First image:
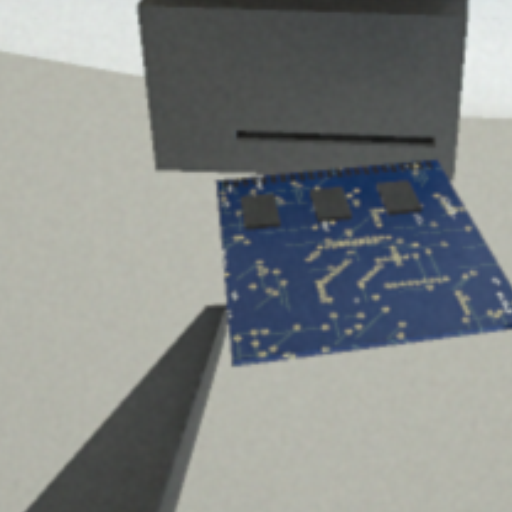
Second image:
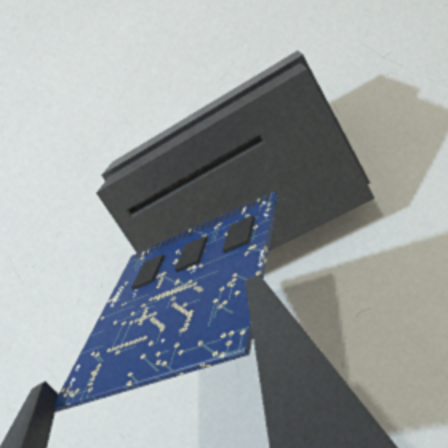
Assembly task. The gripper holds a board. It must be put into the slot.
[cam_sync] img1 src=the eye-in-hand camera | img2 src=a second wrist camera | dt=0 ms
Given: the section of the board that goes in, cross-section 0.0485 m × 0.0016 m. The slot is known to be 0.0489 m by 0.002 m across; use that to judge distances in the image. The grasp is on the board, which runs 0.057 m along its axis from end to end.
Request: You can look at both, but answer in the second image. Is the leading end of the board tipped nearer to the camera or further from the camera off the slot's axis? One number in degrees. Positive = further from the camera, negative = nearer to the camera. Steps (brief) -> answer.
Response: If it were straight, the board would be seen about 22° from end-on
It's seen about 35° from end-on
Its rear end leans 35 - 22 = 13° further from the camera, so its leading end points nearer to the camera
Answer: -13
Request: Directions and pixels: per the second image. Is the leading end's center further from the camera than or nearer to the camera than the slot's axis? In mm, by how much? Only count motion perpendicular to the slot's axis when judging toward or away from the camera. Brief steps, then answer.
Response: The second image: leading end at (199, 227), slot at (193, 177)
The first image: leading end at (329, 172), slot at (334, 138)
Let g be the gap along the axis, d the offset away from the second image's camera, and s the offset to the right in the second image
s ≈ 5.2 mm
In the second image it looks 12.9 mm out along the axis: 0.29 g + 0.96 d - 0.05 s = 12.9
In the first image it looks 7.3 mm out along the axis: 0.54 g - 0.66 d - 0.53 s = 7.3
Solving: g = 25.8 mm, d = 5.9 mm
Answer: Further, 5.9 mm
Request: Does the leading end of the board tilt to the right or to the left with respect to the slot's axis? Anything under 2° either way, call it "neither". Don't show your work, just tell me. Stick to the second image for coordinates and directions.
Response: Right
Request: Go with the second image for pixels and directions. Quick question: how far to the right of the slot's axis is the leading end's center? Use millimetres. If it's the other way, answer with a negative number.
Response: 5.2
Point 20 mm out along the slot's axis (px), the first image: (329, 185)
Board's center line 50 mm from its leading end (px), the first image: (377, 315)
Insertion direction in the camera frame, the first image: [0.02, -0.49, 0.87]
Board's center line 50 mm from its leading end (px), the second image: (150, 358)
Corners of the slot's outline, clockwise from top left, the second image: (128, 210), (259, 136), (262, 141), (131, 215)
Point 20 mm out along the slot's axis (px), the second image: (187, 197)
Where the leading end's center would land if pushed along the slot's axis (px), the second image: (205, 198)
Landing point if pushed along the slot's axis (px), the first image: (335, 111)
